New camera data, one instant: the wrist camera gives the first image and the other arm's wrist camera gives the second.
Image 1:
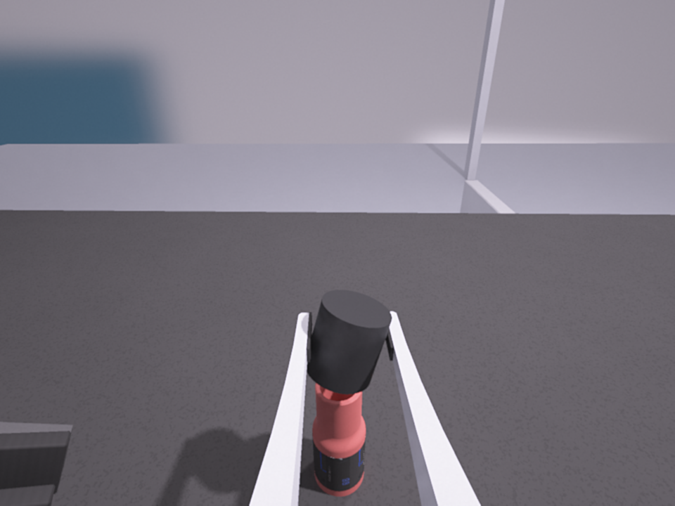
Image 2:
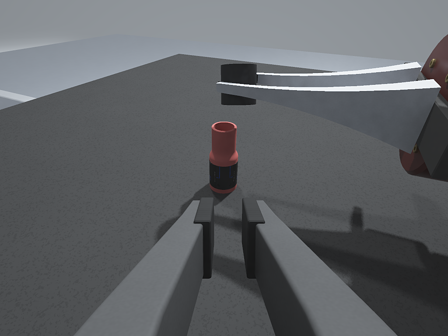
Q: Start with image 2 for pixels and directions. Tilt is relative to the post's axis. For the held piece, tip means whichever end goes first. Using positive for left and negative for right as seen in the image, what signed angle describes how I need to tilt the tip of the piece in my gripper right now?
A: 2°
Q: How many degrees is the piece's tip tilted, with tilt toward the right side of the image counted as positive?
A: 2°
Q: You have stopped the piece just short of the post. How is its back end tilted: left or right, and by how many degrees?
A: Left, 2°
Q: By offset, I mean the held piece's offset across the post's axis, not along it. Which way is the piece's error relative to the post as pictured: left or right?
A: Right
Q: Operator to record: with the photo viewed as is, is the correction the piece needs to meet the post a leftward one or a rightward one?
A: Leftward
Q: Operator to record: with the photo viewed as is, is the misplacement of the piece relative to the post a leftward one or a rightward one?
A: Rightward
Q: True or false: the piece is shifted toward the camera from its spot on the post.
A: True
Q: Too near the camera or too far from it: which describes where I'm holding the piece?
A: Too near the camera.
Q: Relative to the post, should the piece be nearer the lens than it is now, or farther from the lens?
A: Farther
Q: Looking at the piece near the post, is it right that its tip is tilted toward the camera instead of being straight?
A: Yes
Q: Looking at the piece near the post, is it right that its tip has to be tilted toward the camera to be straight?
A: No
